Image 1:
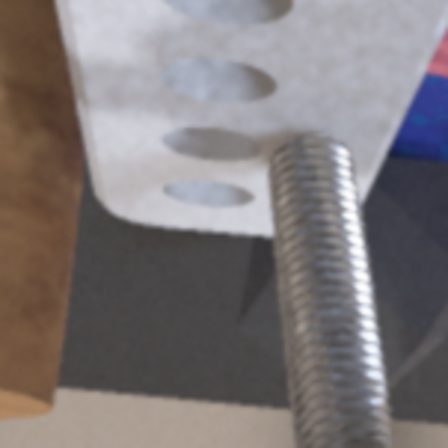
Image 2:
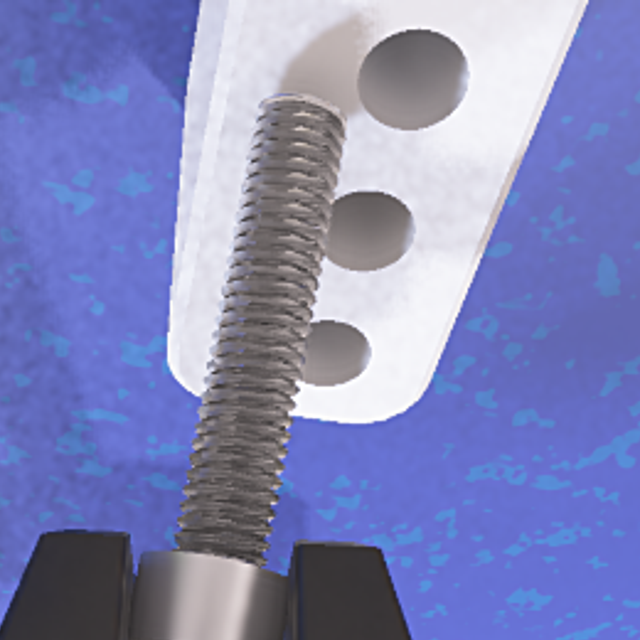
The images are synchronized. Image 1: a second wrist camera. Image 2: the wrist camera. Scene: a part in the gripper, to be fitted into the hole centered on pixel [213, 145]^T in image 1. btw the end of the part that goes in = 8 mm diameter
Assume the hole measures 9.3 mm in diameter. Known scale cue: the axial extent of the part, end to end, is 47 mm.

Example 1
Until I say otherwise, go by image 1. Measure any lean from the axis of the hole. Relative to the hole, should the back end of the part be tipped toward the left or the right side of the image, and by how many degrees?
Toward the left side, 6 degrees
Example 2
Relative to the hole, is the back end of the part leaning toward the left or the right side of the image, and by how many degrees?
Toward the right side, 6 degrees
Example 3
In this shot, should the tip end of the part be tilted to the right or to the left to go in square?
It should be tilted to the right.
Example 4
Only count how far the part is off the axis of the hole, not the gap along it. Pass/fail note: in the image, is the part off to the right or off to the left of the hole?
Off to the right
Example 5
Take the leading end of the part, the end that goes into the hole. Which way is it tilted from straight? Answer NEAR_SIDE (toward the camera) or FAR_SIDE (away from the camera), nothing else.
FAR_SIDE
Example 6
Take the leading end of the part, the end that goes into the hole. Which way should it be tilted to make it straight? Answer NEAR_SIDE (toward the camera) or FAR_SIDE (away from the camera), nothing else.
NEAR_SIDE
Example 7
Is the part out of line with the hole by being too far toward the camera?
Yes
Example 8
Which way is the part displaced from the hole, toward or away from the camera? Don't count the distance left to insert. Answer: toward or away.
toward
